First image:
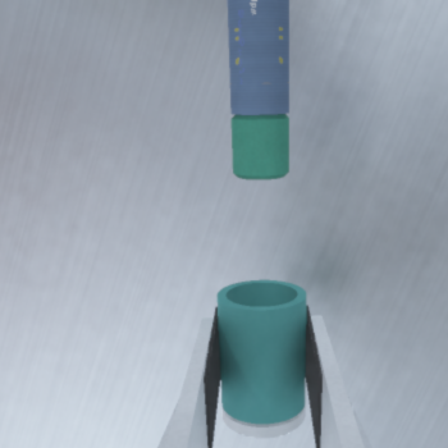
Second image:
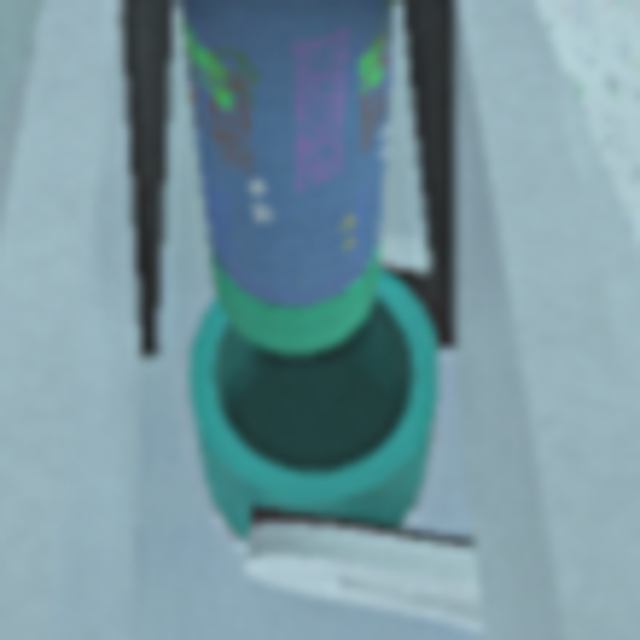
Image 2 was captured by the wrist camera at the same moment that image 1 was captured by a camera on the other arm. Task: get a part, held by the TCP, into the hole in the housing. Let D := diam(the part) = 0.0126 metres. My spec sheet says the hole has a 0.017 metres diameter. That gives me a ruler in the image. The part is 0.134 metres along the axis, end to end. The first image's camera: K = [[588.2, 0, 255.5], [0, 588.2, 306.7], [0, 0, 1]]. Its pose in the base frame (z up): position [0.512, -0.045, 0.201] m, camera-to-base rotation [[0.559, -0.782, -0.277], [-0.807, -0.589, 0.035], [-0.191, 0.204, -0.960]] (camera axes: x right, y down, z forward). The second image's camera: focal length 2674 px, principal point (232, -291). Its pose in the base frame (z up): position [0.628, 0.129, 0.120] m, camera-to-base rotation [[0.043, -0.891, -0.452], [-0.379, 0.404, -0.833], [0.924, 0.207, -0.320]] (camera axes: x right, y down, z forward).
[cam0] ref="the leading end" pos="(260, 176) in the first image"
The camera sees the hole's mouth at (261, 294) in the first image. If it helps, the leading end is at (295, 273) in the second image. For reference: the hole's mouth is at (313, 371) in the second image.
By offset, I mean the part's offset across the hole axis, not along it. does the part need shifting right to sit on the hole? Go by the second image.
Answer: yes

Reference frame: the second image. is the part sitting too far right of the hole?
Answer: no
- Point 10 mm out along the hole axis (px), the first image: (261, 253)
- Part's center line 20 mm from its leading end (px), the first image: (259, 80)
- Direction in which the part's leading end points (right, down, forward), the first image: [0.02, 0.93, 0.36]
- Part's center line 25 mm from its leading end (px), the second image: (292, 166)
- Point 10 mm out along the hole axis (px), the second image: (313, 340)
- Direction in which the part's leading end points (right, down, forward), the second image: [0.03, 0.47, 0.88]
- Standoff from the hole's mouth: 27.4 mm
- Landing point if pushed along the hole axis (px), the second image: (298, 366)
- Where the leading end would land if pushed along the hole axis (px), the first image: (262, 292)
